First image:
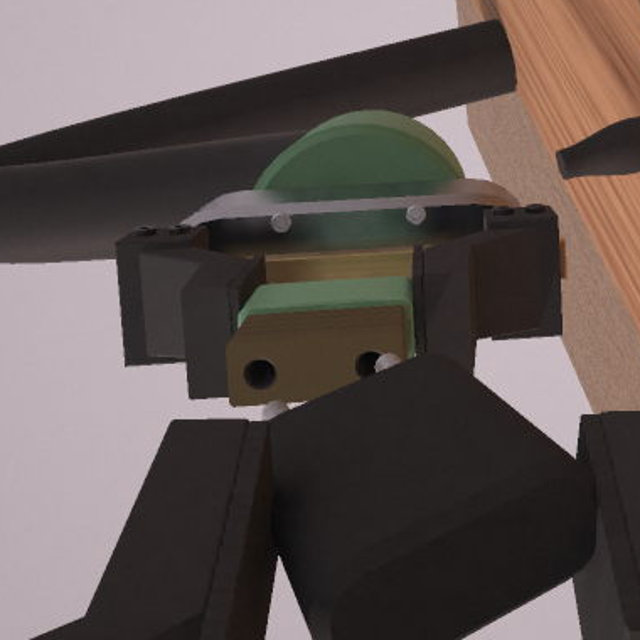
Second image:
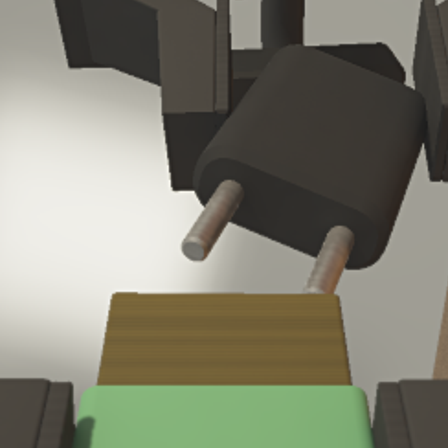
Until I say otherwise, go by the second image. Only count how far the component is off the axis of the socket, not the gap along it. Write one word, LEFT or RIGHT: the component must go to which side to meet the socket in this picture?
LEFT
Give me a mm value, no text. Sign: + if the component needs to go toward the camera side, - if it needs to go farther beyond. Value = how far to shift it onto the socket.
1
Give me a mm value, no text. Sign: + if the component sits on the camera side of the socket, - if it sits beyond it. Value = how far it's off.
-1
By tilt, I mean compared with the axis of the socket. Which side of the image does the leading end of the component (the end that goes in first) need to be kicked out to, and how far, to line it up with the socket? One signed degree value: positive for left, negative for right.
-19°
